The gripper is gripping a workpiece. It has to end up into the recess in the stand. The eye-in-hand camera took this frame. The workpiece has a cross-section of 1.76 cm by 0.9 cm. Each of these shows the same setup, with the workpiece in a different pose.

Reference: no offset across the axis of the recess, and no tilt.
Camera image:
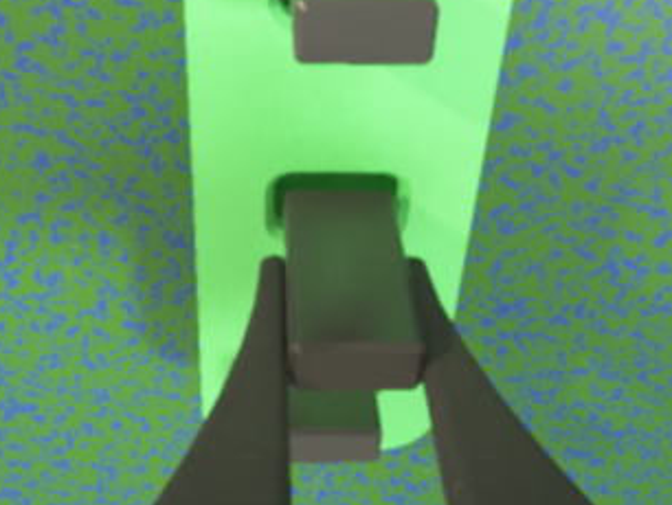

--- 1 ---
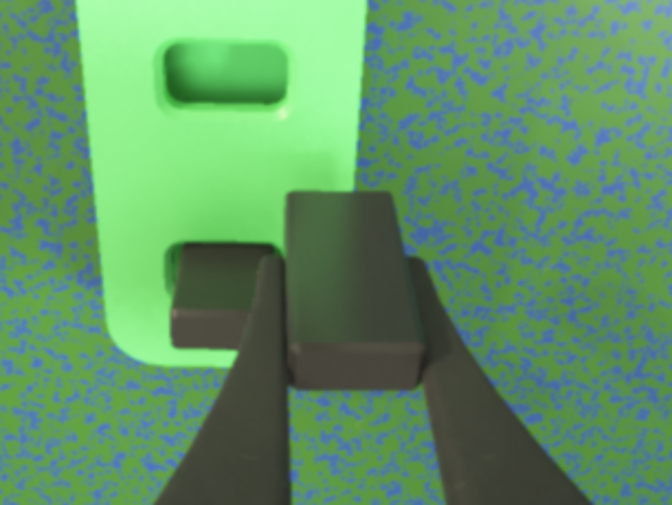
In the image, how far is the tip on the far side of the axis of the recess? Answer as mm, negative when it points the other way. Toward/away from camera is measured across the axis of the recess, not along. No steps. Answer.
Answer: 17.7
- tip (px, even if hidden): (337, 209)
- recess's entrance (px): (225, 81)
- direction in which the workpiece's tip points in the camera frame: [-0.02, -0.53, 0.85]

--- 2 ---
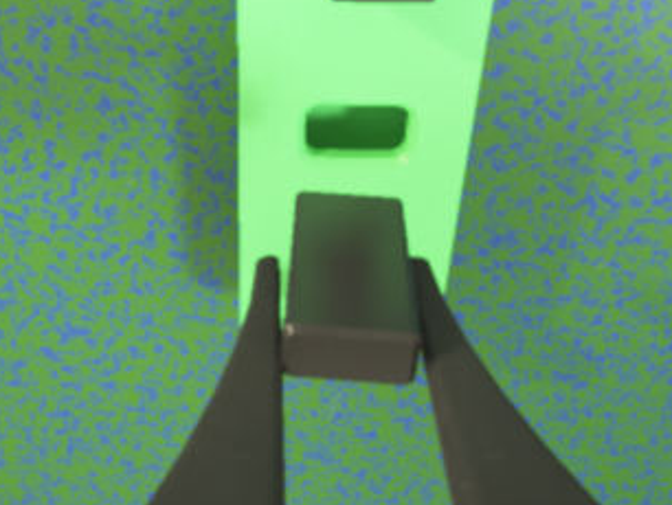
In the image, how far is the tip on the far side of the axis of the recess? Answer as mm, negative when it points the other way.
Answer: -4.4
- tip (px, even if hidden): (347, 213)
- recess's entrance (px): (357, 135)
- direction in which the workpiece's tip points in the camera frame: [0.06, -0.45, 0.89]

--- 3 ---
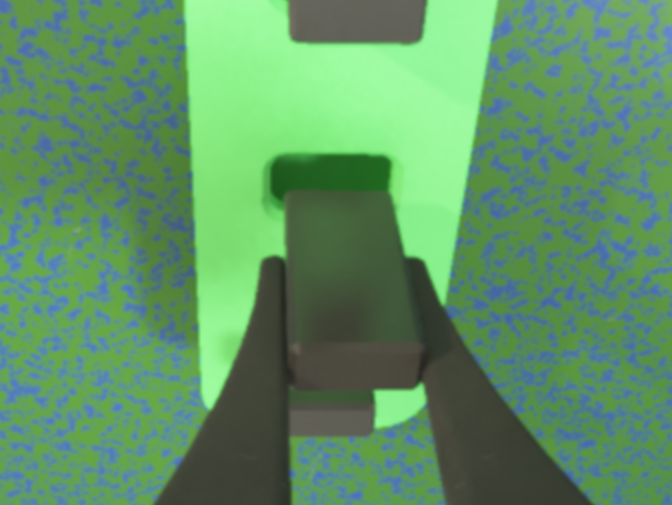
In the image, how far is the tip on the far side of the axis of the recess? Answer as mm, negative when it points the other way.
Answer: 0.4
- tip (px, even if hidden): (337, 209)
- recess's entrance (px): (332, 188)
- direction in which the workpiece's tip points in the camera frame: [-0.02, -0.53, 0.85]

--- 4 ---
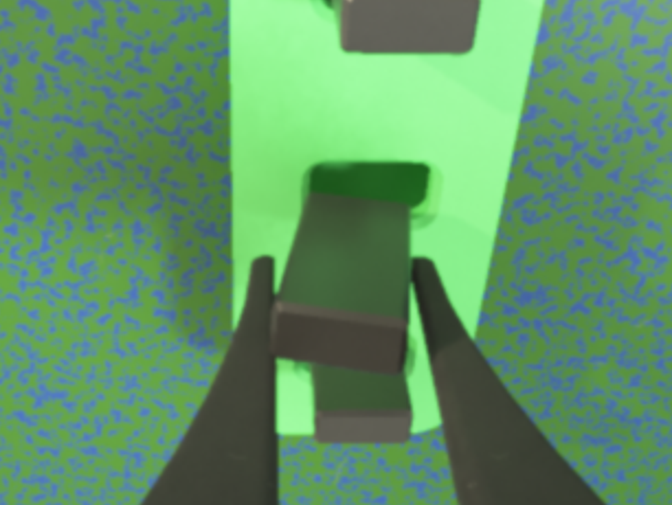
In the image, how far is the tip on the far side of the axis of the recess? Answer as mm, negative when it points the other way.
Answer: 0.9
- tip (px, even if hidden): (356, 219)
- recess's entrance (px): (371, 196)
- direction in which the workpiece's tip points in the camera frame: [0.15, -0.35, 0.92]

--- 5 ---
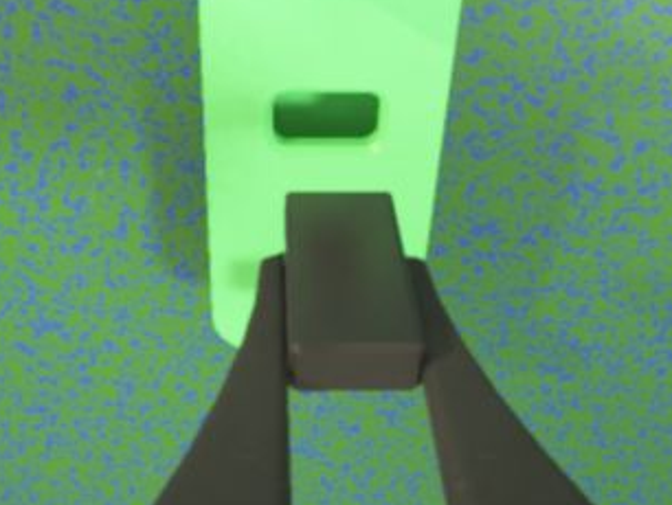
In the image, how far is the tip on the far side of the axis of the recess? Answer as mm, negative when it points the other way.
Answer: -0.1
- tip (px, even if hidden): (337, 209)
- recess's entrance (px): (327, 123)
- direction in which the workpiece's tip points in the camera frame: [-0.02, -0.53, 0.85]

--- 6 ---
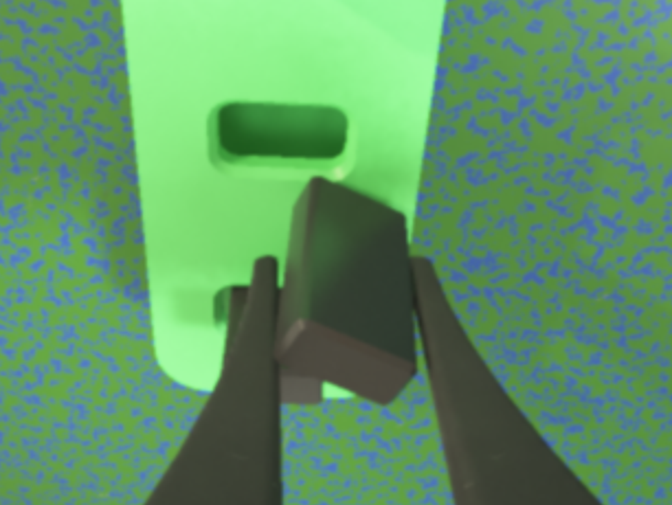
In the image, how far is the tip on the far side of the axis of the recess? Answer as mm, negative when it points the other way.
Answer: 11.9
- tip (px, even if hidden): (349, 210)
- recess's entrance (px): (281, 142)
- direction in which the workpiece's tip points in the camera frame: [0.09, -0.50, 0.86]

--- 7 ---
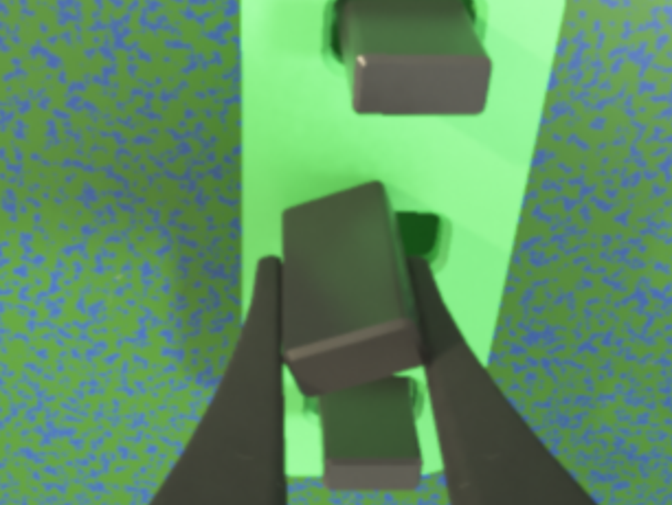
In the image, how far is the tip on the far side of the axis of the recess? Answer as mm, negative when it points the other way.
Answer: -8.5
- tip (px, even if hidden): (338, 212)
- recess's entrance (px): (380, 245)
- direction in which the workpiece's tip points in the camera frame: [-0.01, -0.47, 0.88]
